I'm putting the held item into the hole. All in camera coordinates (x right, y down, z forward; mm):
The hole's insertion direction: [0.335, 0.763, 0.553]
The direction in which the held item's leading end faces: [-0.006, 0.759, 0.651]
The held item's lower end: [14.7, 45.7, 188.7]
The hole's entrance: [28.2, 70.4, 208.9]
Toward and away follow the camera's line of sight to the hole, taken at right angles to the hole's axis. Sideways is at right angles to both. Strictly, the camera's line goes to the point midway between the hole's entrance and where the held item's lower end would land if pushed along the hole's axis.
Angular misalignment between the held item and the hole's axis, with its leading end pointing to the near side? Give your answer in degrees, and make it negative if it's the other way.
-10

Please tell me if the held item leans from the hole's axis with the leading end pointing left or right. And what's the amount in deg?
Left, 18°

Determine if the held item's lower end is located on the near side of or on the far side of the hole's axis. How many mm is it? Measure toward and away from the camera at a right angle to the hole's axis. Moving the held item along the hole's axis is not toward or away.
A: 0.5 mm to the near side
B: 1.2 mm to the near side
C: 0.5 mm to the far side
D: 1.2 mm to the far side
B

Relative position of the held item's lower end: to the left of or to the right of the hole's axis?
Left
